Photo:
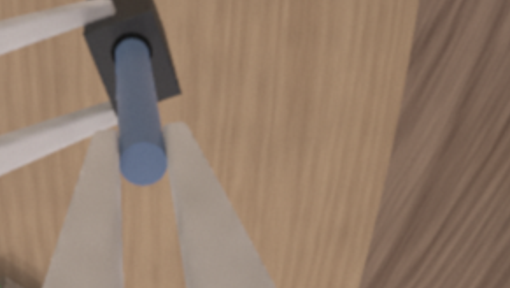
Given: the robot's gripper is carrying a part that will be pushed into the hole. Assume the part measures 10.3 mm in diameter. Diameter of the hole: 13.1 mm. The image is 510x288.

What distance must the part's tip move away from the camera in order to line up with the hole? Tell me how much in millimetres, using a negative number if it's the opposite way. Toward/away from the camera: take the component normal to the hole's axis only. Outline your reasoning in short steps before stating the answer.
Leading end at (132, 54), hole at (131, 52)
Gap along the axis ≈ 1.9 mm
Pushed straight in, it lands at (131, 53)
Its miss has a component of 1.0 px away from the camera
Scale that way ≈ 3.05 px/mm
Offset = 1.0 / 3.05 = 0.3 mm
Answer: -0.3
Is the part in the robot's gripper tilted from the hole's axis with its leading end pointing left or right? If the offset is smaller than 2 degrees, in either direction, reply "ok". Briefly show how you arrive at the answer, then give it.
Leading end at (132, 54)
50 mm back along its center line: (138, 118)
If it were straight, that would be at (138, 118)
The difference has a component of 0.4 px right
At about 4.12 px/mm, that's 0.4 / 4.12 = 0.1 mm
Its back end leans asin(0.1 / 50) = 0° that way
Answer: ok
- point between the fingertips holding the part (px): (141, 140)
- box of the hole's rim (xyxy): [110, 32, 152, 71]
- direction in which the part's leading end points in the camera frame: [0.01, -0.48, 0.88]
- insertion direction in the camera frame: [0.02, -0.48, 0.88]
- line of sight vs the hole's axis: 18 degrees
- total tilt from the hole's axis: 0 degrees
